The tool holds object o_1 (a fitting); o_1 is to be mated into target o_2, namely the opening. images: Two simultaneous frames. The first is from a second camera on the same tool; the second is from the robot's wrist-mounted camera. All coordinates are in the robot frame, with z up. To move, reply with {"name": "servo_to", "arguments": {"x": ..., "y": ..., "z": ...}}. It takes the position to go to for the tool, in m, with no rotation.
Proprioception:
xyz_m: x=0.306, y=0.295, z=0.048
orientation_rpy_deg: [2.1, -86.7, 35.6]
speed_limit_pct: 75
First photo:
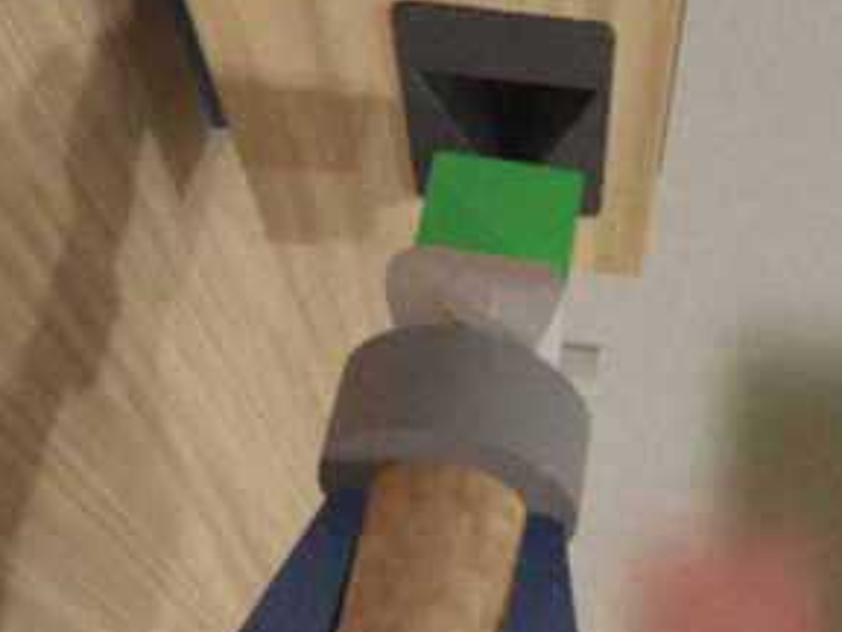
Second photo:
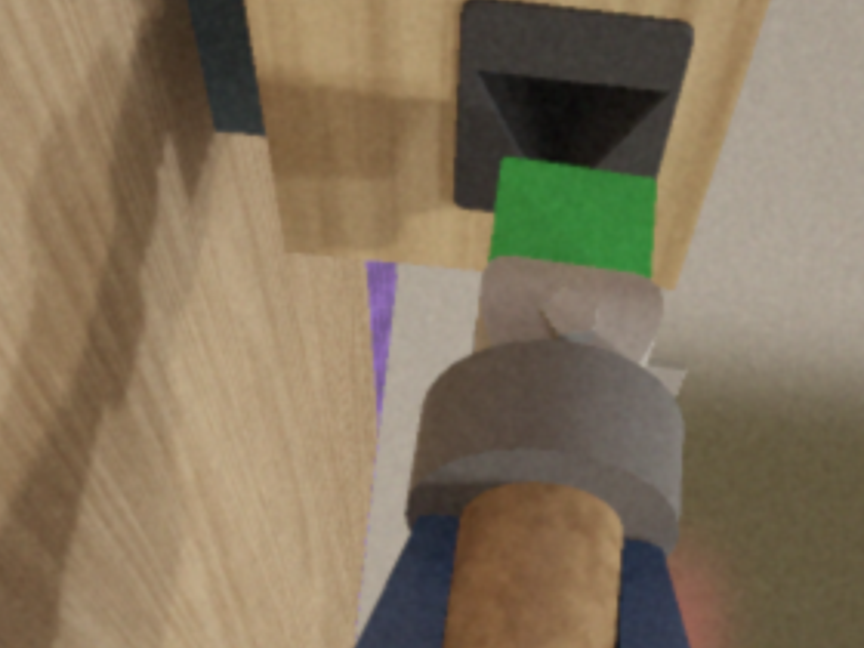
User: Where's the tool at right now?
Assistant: x=0.306, y=0.295, z=0.048
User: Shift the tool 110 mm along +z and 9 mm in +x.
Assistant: {"name": "servo_to", "arguments": {"x": 0.315, "y": 0.295, "z": 0.158}}
